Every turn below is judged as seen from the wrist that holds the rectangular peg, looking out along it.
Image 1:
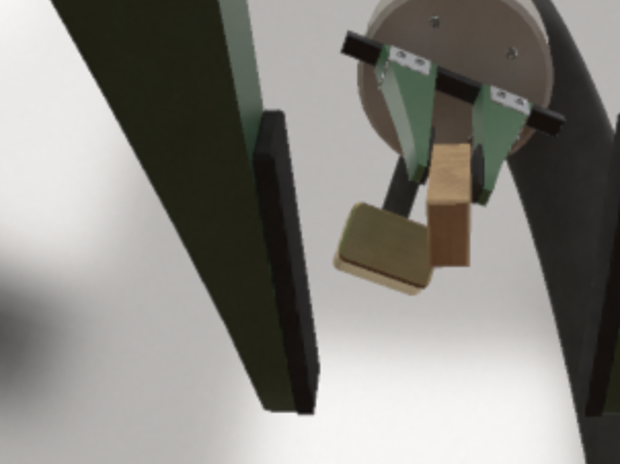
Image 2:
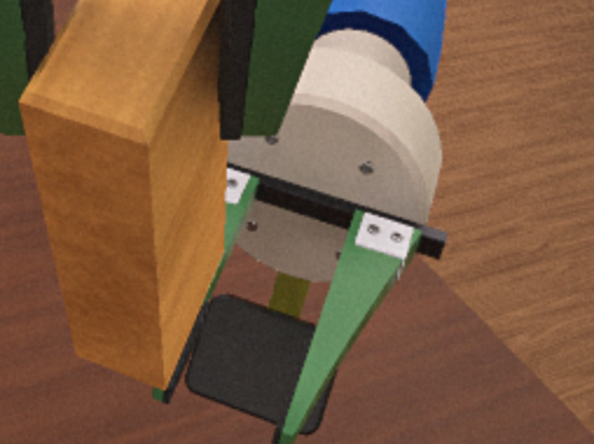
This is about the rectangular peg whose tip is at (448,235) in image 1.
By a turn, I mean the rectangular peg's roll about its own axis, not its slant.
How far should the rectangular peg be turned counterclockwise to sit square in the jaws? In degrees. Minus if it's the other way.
23
